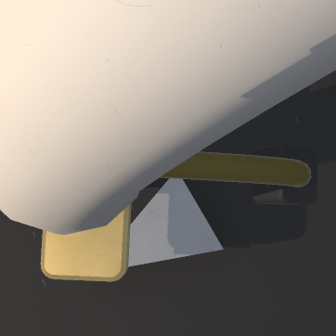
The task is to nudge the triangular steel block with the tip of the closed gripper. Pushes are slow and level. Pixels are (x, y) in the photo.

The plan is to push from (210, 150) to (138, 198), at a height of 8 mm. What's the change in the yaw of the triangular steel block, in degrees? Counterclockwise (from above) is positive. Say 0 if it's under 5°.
49
